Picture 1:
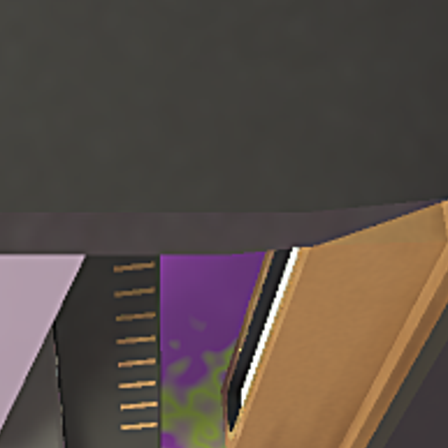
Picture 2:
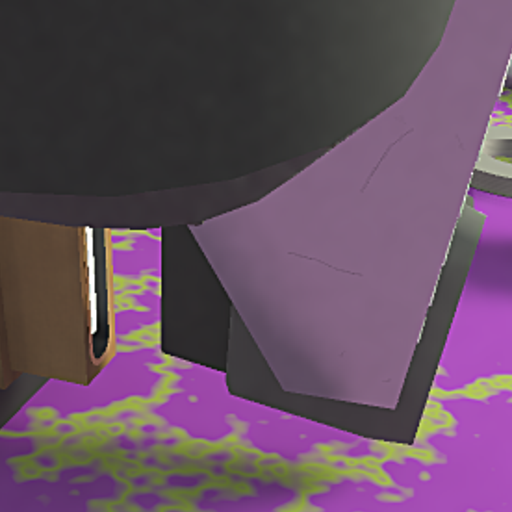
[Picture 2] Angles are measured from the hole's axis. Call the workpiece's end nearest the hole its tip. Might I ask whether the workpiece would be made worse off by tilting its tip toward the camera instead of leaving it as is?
Yes
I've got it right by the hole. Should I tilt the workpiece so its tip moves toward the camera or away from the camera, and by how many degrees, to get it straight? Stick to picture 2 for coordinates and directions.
Tip away from the camera, 3.5°
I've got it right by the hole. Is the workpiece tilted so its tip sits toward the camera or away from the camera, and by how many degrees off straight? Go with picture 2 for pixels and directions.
Tip toward the camera, 3.5°
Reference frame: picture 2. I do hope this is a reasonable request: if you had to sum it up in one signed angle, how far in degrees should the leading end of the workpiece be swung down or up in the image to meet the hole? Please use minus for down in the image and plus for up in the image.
-6.0°
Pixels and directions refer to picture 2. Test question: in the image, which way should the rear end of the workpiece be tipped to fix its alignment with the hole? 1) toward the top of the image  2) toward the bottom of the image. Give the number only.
1
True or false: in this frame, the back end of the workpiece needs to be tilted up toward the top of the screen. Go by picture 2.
True
